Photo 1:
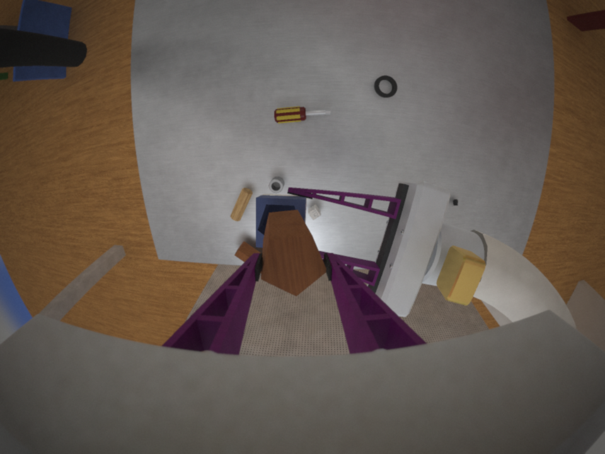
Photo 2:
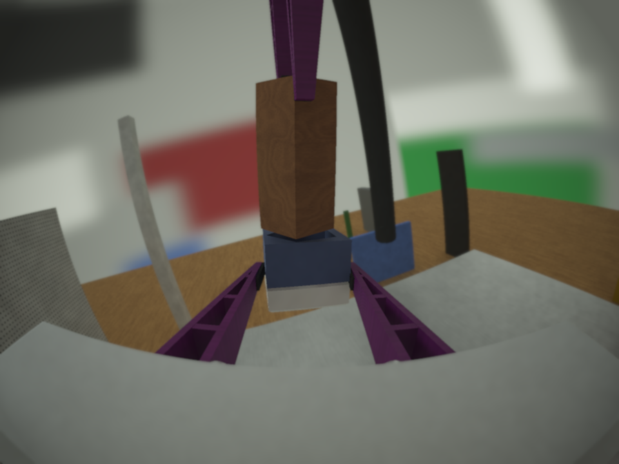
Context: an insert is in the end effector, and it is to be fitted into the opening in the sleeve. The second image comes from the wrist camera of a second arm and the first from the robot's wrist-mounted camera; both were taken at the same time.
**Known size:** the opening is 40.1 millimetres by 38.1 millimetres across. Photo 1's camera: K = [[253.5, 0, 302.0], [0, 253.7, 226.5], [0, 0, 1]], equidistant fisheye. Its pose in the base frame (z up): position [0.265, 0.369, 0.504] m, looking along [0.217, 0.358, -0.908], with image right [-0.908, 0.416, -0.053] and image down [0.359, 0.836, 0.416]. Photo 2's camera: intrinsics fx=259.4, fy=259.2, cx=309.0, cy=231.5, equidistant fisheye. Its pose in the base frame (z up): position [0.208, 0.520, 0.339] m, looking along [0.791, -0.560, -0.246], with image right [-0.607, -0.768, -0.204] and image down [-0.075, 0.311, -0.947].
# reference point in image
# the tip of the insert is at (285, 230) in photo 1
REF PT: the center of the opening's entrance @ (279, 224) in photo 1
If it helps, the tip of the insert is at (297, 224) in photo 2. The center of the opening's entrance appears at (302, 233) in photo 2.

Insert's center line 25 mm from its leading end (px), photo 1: (287, 239)
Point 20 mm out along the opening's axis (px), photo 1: (276, 229)
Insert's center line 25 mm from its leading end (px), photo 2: (297, 179)
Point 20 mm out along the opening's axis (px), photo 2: (302, 199)
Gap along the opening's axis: 6.8 mm
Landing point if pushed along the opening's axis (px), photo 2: (297, 235)
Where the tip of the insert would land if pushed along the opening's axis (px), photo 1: (286, 228)

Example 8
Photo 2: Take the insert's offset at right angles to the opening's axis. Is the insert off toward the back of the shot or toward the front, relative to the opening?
Toward the front

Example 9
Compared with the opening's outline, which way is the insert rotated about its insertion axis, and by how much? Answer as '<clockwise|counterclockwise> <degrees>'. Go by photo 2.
counterclockwise 6.7

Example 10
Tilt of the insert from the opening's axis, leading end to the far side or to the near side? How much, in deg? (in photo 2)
Far side, 10.6°
